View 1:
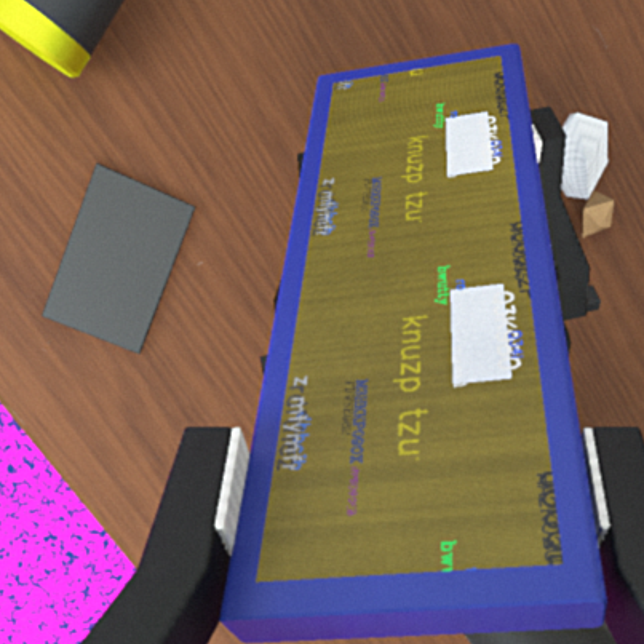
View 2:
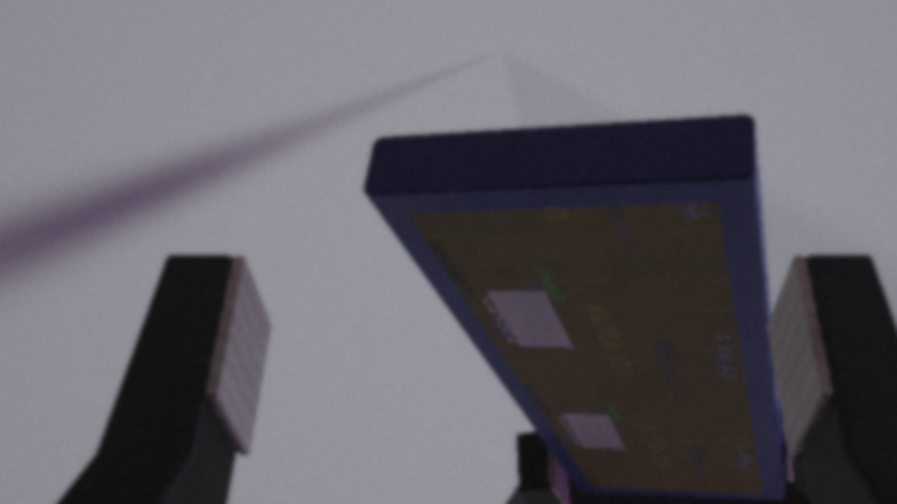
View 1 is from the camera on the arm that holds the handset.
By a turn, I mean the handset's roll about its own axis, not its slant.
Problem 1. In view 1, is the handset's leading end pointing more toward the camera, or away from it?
Away

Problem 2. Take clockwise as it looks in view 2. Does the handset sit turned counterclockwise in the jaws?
No

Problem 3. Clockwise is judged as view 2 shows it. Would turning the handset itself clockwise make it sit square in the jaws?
No

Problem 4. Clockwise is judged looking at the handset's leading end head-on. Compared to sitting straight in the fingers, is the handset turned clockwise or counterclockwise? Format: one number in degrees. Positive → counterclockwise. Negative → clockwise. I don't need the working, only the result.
-10
